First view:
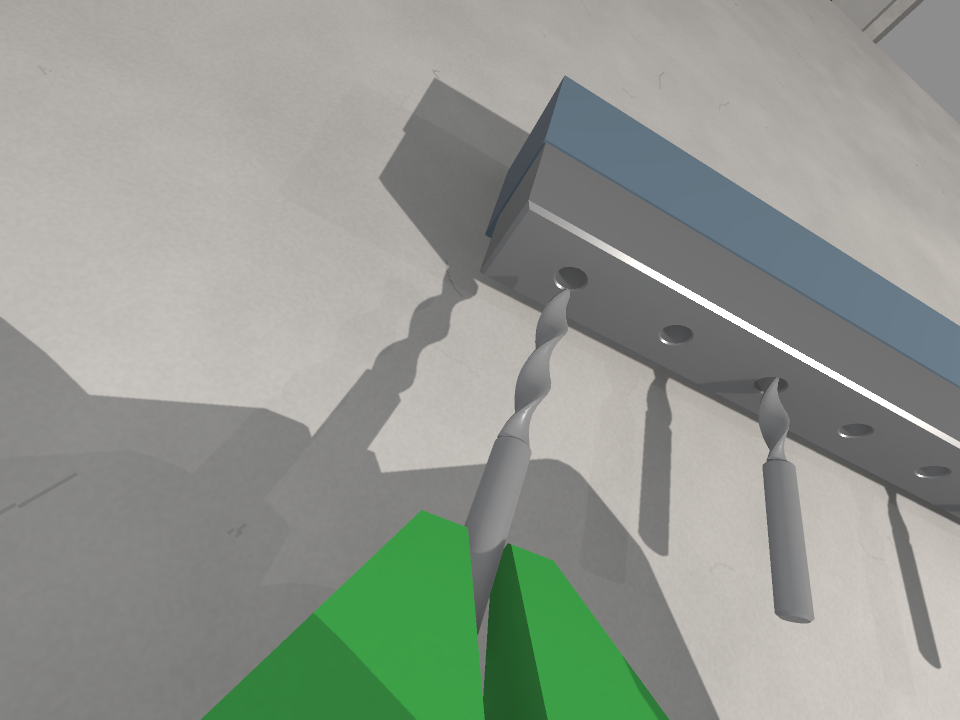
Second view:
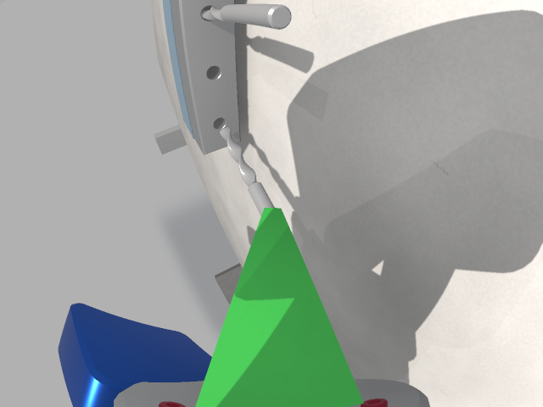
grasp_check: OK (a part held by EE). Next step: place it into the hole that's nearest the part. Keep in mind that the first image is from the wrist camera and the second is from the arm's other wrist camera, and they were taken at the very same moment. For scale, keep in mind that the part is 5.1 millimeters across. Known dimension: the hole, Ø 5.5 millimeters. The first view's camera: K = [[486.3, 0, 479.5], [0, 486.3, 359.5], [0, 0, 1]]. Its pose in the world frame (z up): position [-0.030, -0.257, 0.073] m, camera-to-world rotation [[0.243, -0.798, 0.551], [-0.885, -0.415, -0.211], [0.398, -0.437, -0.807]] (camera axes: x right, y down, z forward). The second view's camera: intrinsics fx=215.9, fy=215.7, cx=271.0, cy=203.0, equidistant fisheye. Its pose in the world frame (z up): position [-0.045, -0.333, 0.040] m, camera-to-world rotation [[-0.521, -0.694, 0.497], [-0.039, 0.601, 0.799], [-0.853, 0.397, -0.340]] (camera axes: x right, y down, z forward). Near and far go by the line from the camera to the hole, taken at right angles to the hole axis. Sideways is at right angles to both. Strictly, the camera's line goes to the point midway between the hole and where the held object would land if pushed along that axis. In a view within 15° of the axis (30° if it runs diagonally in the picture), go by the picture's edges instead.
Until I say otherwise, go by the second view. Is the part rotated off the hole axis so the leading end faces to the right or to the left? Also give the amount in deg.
Right, 8 degrees
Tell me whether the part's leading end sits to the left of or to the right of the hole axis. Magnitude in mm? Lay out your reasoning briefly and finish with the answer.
Leading end at [225, 130], hole at [219, 123]
Gap along the axis ≈ 4.9 mm
Pushed straight in, it lands at [220, 124]
Its miss has a component of 0.2 px to the right
Scale that way ≈ 2.33 px/mm
Offset = 0.2 / 2.33 = 0.1 mm
So: Right, 0.1 mm
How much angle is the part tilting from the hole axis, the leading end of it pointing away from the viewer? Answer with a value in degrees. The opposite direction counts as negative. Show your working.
If it were straight, the part would be seen about 37° from end-on
It's seen about 42° from end-on
Its tail end leans 42 - 37 = 5° away from the viewer, so its leading end points toward the viewer
So: -5
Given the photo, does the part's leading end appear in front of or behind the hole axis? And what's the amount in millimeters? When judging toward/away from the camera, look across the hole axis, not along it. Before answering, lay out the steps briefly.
The second view: leading end at [225, 130], hole at [219, 123]
The first view: leading end at [561, 299], hole at [570, 279]
Let g be the gap along the axis, d the offset away from the second view's camera, and s the offset to the right in the second view
s ≈ 0.1 mm
In the second view it looks 3.5 mm out along the axis: 0.57 g + 0.82 d = 3.5
In the first view it looks -0.8 mm across the axis (right is positive): -1.0 d + 0.02 s = -0.8
Solving: g = 5.0 mm, d = 0.8 mm
So: Behind, 0.8 mm
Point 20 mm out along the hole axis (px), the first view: [552, 370]
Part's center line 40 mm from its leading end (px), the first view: [493, 506]
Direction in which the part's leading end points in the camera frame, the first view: [0.31, -0.70, 0.64]
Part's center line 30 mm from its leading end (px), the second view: [253, 183]
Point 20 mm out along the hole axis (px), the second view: [239, 148]
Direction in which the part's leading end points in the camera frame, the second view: [-0.43, -0.79, 0.42]
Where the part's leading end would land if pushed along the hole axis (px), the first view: [565, 279]
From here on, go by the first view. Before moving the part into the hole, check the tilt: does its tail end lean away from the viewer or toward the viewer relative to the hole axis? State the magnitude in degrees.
Toward, 8 degrees
